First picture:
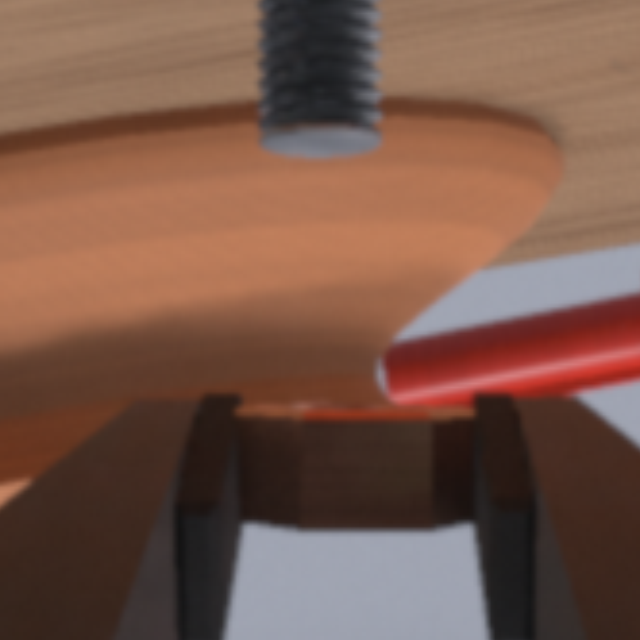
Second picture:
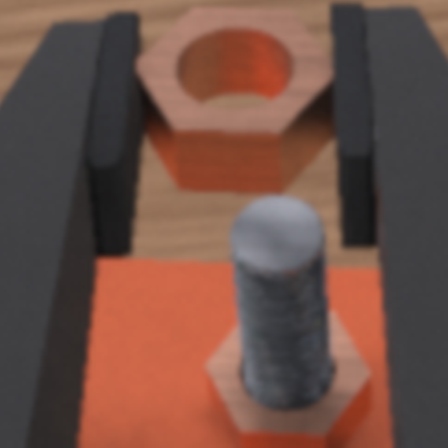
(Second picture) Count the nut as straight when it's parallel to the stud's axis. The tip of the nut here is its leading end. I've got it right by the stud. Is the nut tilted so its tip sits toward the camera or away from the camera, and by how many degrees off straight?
Tip toward the camera, 7.2°
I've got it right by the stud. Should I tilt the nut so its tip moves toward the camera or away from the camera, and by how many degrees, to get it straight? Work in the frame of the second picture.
Tip away from the camera, 7.2°
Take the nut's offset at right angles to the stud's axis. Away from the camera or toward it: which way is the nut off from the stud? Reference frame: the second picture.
toward
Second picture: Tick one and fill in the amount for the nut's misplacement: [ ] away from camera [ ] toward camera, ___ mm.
Toward camera, 2 mm
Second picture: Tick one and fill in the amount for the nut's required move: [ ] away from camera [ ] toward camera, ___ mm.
Away from camera, 2 mm
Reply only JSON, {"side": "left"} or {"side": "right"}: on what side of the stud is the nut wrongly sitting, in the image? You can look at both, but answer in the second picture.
{"side": "left"}
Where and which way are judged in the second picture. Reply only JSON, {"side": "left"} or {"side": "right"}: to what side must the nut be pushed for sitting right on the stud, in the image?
{"side": "right"}
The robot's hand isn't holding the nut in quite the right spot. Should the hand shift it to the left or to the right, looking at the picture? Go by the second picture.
It should shift it to the right.
